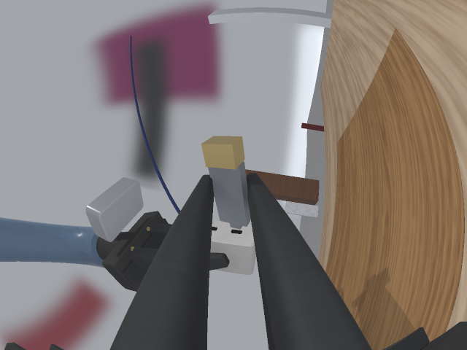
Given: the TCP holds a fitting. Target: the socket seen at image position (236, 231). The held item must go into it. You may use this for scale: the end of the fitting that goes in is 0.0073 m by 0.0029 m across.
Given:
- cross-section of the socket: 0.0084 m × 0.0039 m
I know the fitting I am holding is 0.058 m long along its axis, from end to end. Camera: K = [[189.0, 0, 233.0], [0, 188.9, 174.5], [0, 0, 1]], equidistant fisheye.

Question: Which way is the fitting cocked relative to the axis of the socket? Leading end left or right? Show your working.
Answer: Leading end at [236, 226]
50 mm back along its center line: [224, 154]
If it were straight, that would be at [234, 152]
The difference has a component of 10.4 px left
At about 1.99 px/mm, that's 10.4 / 1.99 = 5.2 mm
Its tail end leans asin(5.2 / 50) = 6° that way, so its leading end points right
Answer: right

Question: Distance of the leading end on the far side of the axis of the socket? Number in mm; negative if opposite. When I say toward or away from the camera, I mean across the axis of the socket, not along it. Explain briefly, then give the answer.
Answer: Leading end at [236, 226], socket at [236, 231]
Gap along the axis ≈ 24.6 mm
Pushed straight in, it lands at [236, 251]
Its miss has a component of 19.9 px closer to the camera
Scale that way ≈ 0.93 px/mm
Offset = 19.9 / 0.93 = 21.4 mm
Answer: -21.4

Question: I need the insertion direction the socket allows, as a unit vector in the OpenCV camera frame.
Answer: [0.03, 0.90, 0.44]

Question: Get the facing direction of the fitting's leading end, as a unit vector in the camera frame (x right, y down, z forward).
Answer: [0.13, 0.87, 0.47]
